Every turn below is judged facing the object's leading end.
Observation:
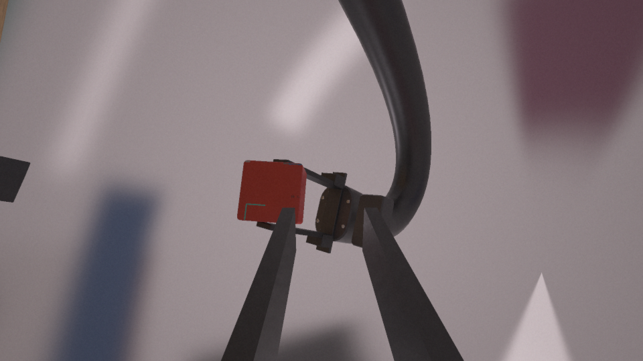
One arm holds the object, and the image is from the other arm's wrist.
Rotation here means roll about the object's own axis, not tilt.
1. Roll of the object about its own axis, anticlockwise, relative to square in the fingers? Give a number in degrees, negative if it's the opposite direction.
8
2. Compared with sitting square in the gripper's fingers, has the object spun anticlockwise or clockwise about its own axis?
Anticlockwise
